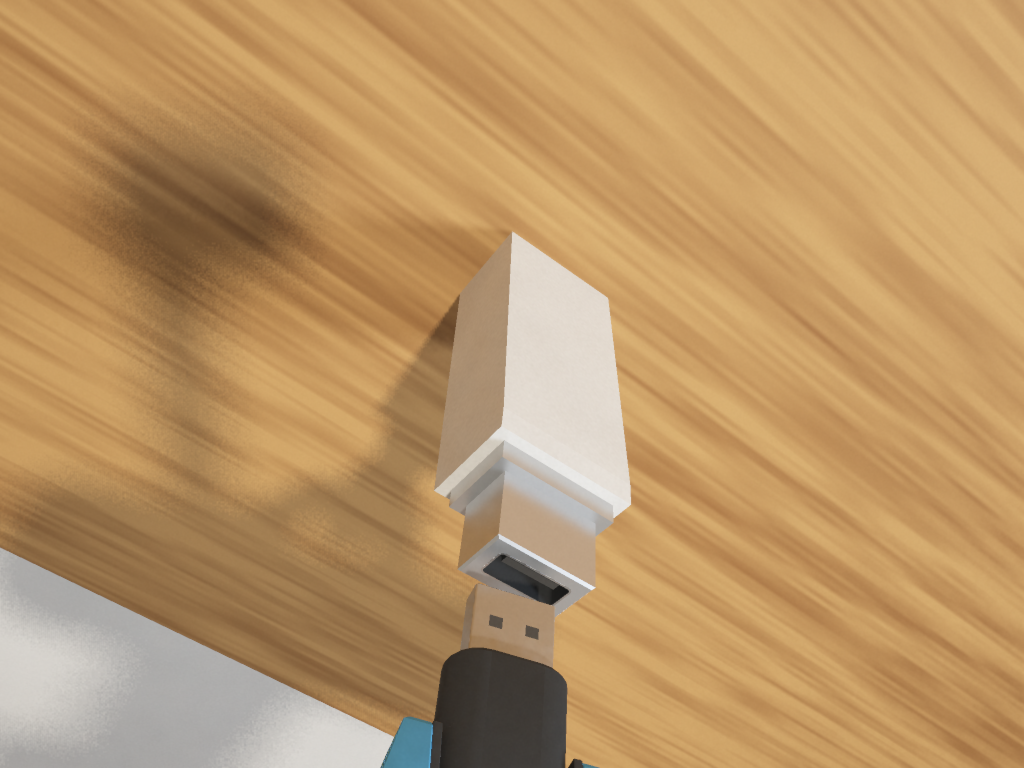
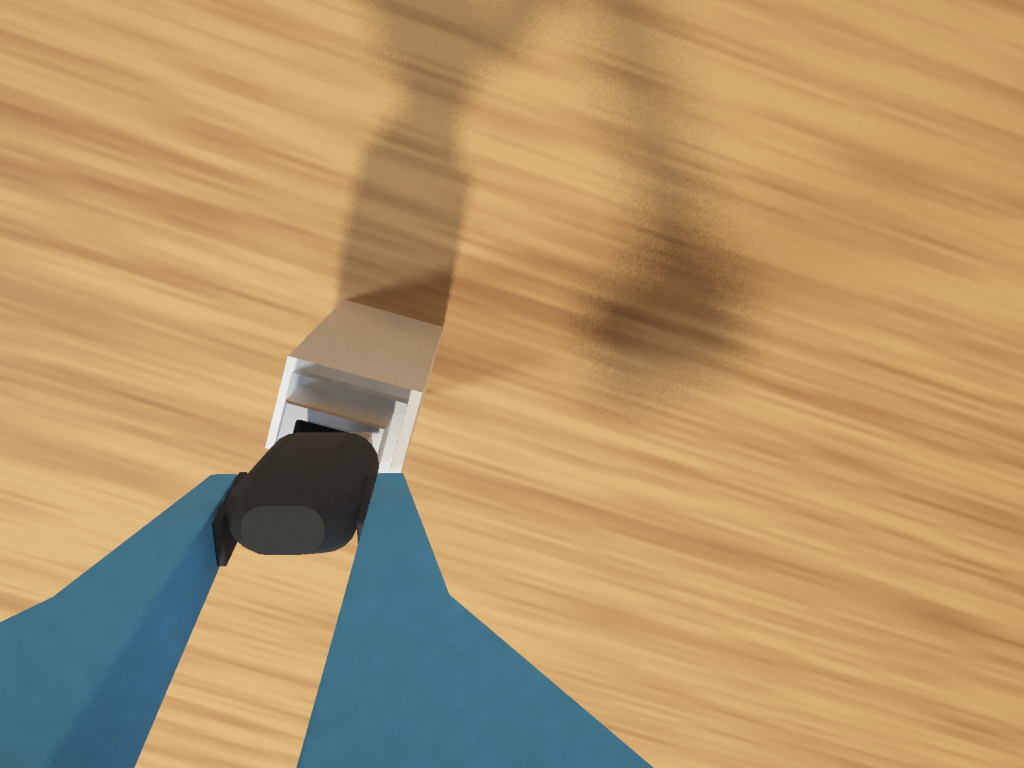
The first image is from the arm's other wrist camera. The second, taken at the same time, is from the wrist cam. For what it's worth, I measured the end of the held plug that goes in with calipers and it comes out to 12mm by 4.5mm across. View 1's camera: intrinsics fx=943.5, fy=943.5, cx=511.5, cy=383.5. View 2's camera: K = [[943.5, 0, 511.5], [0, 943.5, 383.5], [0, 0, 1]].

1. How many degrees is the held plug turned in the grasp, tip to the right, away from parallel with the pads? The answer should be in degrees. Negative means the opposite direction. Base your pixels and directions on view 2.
0
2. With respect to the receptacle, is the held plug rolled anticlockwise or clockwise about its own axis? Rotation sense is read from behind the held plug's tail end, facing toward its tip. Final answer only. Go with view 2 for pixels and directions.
Anticlockwise
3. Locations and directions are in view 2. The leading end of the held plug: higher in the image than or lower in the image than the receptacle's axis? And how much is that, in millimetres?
0.5 mm higher
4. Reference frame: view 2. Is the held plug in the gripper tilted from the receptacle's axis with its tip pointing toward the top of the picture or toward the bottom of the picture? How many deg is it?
0°
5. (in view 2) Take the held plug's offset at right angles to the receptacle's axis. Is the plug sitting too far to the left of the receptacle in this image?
No
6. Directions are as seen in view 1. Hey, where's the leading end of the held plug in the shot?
(510, 602)
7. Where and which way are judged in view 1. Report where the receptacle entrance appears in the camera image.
(526, 580)
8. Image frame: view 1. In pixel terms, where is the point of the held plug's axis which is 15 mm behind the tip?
(503, 696)
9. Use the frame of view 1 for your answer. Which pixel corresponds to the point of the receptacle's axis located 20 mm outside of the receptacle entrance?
(517, 703)
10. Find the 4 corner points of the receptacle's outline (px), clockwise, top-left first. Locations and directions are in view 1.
(481, 570), (502, 553), (570, 590), (549, 606)
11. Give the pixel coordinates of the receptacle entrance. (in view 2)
(329, 442)
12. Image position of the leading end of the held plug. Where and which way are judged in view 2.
(336, 445)
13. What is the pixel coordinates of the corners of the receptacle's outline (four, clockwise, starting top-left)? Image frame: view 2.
(296, 418), (368, 437), (361, 465), (289, 446)
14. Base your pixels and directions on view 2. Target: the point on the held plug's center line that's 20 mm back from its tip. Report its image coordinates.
(314, 479)
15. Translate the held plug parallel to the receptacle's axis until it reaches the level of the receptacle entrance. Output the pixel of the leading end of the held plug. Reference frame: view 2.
(340, 439)
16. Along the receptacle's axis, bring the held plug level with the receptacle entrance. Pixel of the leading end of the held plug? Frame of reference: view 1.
(512, 579)
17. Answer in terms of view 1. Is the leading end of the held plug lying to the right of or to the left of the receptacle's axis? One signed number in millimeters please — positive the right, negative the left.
-2.0
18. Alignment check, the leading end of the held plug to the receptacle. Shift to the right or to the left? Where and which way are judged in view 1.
Right
